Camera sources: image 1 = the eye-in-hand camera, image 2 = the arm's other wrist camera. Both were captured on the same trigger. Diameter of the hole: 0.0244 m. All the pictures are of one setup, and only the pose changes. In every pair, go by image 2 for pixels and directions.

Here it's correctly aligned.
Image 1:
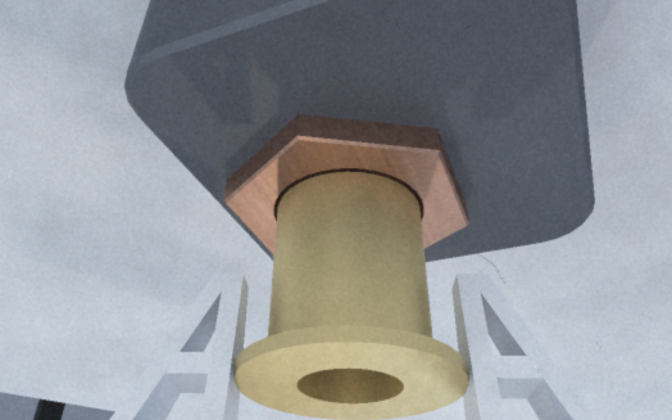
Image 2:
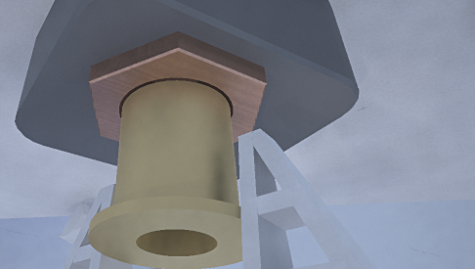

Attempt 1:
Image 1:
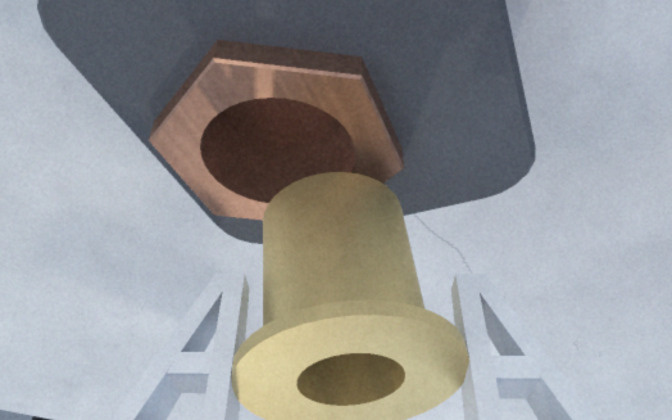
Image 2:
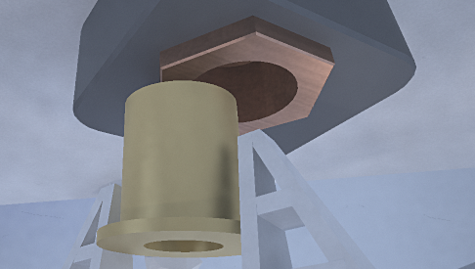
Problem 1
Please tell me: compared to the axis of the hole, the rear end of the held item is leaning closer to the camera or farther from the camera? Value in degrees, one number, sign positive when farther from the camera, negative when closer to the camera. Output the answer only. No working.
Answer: 7

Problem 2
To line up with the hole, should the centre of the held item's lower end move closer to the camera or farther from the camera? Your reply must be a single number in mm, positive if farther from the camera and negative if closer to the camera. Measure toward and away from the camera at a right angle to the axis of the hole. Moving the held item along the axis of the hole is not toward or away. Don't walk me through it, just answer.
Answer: 5
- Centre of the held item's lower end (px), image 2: (180, 107)
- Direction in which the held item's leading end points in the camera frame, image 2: [0.02, -0.88, 0.48]

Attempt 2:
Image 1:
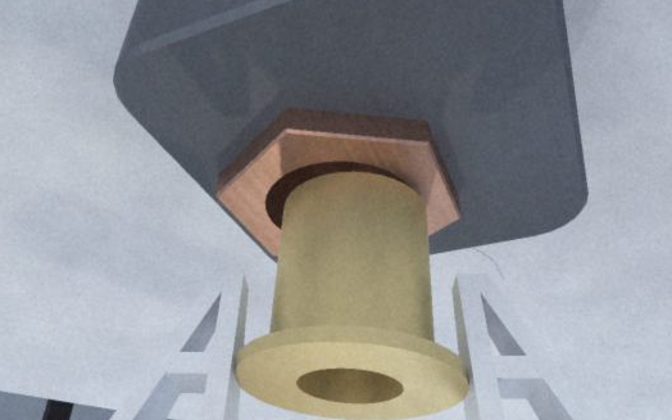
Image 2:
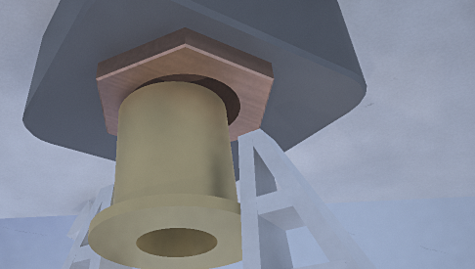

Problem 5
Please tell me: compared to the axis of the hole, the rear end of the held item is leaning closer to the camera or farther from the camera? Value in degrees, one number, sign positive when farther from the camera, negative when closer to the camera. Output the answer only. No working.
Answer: -1

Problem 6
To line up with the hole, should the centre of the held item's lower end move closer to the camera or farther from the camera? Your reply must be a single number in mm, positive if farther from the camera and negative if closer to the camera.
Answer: -1
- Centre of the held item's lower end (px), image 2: (172, 115)
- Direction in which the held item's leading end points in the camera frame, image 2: [0.01, -0.77, 0.64]

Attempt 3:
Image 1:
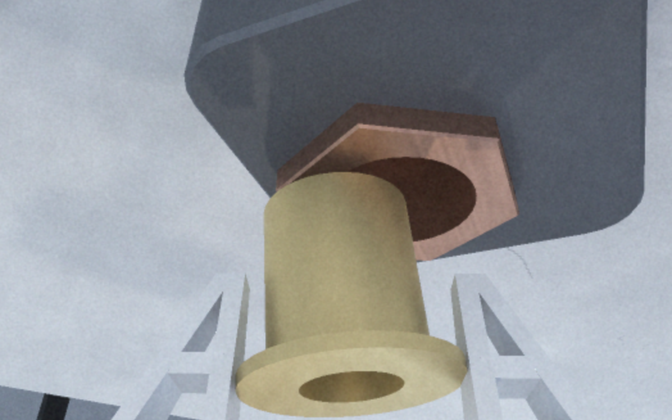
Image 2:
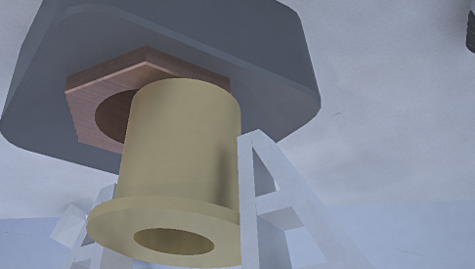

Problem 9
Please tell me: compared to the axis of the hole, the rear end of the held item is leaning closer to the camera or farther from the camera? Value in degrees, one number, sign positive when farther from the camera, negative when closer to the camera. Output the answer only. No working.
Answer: 1

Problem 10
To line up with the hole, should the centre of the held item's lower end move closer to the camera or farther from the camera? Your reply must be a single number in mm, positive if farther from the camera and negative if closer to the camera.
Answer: 7
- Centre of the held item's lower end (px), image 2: (185, 111)
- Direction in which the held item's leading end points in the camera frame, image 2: [0.13, -0.80, 0.59]

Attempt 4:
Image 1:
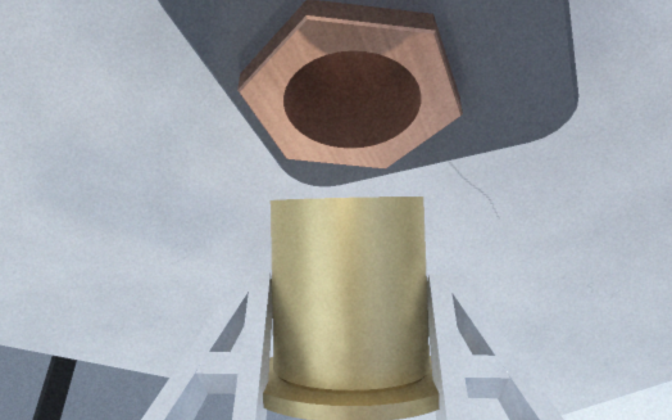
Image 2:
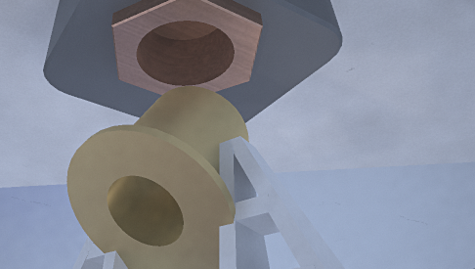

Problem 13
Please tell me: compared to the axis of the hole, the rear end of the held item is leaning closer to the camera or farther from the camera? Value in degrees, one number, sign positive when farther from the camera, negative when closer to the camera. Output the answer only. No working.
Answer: -28

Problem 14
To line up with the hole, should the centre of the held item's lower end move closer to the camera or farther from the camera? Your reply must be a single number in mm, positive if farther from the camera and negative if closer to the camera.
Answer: -1
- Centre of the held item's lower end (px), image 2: (196, 134)
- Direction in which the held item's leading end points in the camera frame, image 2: [0.42, -0.38, 0.82]
